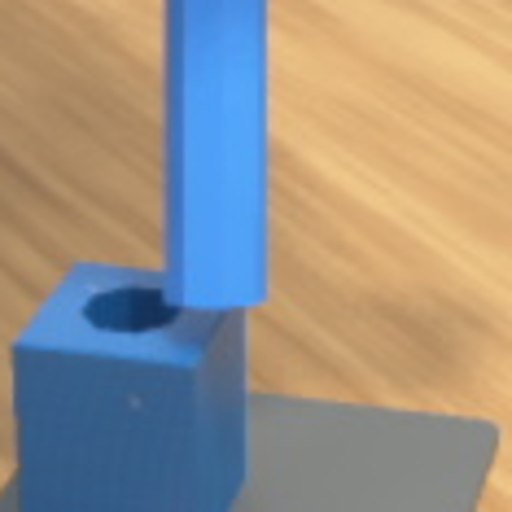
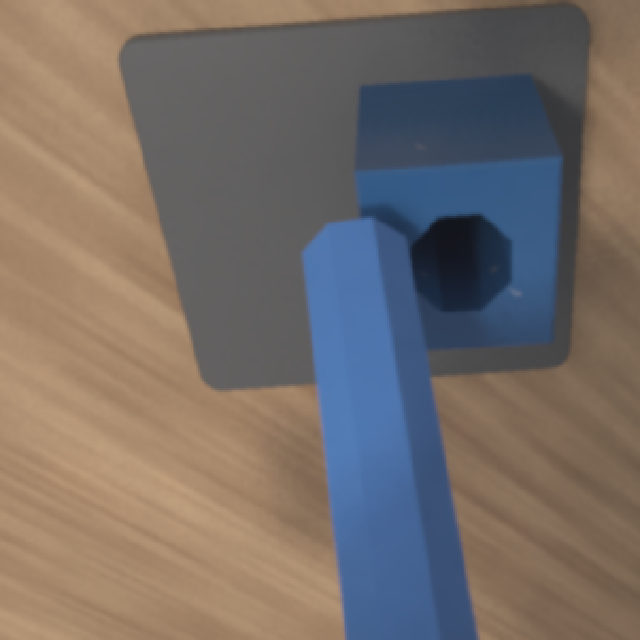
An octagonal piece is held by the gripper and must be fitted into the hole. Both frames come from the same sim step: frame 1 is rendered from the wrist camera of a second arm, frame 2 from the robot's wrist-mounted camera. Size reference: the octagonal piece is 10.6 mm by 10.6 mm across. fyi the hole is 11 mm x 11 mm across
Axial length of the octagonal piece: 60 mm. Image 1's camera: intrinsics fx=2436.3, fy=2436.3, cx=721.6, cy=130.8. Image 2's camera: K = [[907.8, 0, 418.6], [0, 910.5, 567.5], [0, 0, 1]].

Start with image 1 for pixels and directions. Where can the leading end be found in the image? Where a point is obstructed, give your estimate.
(215, 301)

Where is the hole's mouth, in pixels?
(132, 309)

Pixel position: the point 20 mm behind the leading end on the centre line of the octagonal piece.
(216, 126)

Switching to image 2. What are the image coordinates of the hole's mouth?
(461, 265)

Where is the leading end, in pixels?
(356, 260)

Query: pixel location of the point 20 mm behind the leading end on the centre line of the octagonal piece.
(379, 419)

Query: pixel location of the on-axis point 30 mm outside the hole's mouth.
(482, 426)

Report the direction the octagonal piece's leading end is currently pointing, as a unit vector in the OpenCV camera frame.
[-0.14, -0.89, 0.44]

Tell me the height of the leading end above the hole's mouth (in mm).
4

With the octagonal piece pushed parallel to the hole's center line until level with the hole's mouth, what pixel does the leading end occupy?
(357, 242)

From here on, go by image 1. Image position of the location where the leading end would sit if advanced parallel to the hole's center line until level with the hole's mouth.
(215, 334)

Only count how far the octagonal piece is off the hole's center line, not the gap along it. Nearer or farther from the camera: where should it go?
farther

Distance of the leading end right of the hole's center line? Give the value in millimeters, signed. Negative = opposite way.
9

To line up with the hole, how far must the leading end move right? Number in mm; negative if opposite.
-9

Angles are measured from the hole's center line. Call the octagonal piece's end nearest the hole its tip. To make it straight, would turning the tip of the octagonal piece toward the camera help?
No

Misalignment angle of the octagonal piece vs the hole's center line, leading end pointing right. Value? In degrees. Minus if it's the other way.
-1
